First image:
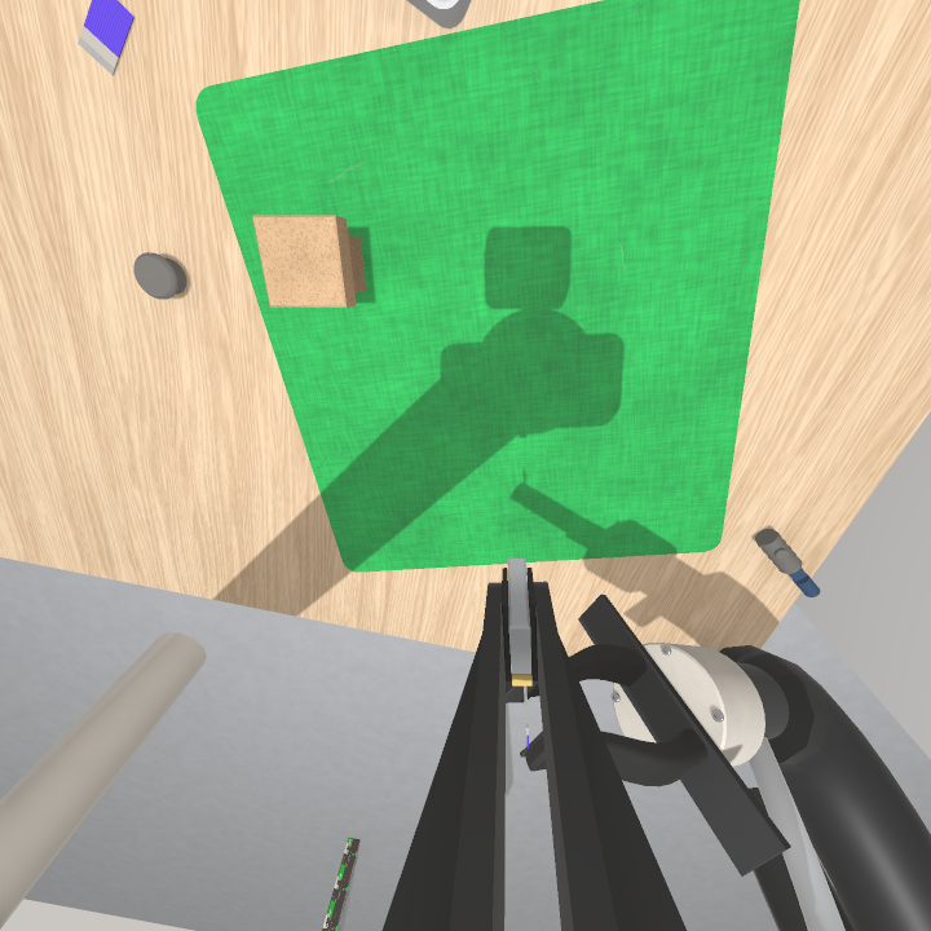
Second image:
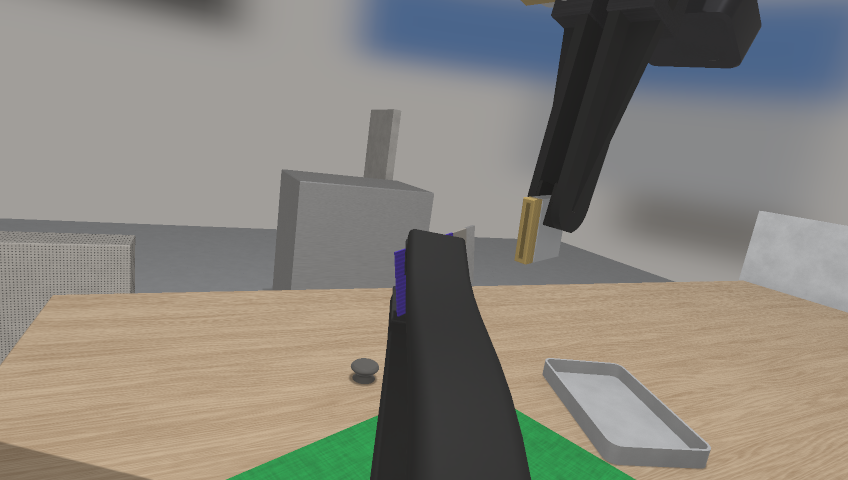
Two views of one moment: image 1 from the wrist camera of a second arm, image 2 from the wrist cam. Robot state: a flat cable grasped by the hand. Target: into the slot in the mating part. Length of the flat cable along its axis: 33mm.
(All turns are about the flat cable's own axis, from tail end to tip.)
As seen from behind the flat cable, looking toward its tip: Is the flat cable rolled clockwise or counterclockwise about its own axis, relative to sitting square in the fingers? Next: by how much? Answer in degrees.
Counterclockwise, 22°
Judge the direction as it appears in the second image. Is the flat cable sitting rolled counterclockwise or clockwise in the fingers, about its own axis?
Counterclockwise
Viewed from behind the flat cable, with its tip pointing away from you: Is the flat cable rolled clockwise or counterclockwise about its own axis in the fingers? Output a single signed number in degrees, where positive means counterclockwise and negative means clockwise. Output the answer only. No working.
22
